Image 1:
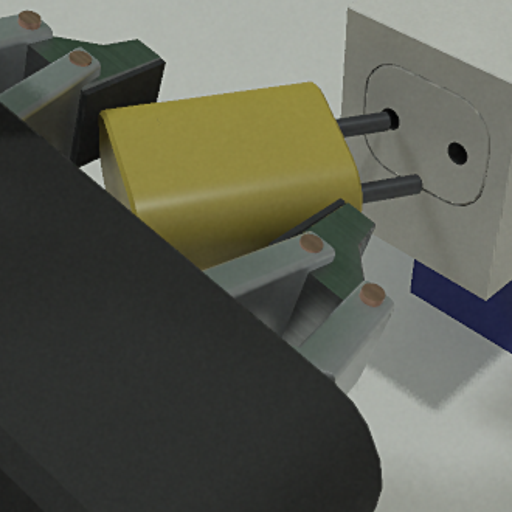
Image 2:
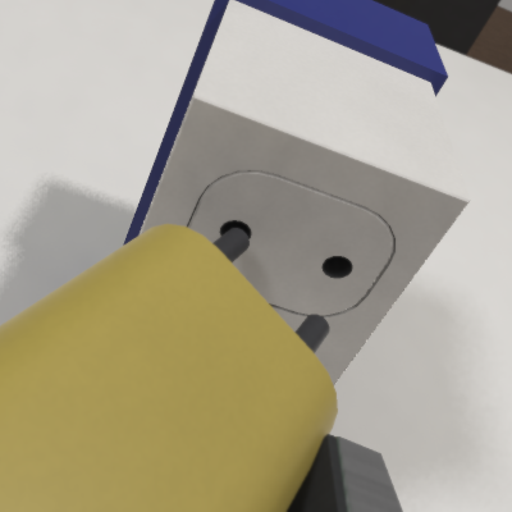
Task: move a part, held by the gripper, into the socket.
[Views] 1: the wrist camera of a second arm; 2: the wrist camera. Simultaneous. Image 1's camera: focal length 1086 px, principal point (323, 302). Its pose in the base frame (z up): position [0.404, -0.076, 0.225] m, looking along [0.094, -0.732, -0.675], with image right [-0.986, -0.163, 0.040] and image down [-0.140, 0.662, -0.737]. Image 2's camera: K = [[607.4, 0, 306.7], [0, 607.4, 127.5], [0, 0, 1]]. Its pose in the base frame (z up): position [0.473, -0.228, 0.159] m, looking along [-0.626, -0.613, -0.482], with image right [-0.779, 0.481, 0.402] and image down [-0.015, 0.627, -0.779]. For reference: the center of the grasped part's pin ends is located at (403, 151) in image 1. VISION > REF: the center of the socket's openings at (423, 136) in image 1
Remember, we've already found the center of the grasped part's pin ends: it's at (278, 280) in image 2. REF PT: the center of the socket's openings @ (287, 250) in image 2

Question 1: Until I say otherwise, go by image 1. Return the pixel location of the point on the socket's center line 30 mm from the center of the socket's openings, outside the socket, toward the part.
(332, 193)
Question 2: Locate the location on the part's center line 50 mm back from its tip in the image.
(181, 187)
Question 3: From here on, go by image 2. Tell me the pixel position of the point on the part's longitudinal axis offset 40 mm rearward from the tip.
(105, 464)
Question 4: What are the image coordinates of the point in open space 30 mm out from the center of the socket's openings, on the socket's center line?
(276, 409)
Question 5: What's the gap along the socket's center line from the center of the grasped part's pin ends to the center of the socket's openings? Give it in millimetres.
6 mm
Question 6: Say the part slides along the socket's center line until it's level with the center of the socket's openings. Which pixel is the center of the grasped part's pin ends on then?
(280, 255)
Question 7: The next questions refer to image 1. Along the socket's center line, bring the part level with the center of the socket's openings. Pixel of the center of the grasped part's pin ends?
(420, 140)
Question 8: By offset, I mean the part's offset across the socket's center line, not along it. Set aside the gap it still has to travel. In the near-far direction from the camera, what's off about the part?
It's too far from the camera.
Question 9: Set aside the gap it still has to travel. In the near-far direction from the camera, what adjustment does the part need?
Move it nearer the camera.
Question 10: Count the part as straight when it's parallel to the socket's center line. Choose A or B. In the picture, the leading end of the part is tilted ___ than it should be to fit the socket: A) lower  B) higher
A
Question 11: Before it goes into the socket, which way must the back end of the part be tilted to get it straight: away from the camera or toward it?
The back end must be tilted 18° toward the camera.
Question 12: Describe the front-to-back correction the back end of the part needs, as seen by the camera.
Leaning toward the camera
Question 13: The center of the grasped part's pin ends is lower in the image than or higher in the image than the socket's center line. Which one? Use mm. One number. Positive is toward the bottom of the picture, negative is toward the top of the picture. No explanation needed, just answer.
1
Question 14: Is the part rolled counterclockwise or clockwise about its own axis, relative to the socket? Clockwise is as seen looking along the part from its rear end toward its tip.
clockwise
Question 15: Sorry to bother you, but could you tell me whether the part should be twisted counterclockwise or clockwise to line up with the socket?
Counterclockwise
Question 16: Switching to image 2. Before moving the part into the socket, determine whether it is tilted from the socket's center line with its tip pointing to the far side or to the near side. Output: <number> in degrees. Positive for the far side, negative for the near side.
11
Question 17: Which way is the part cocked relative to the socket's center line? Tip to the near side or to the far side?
far side
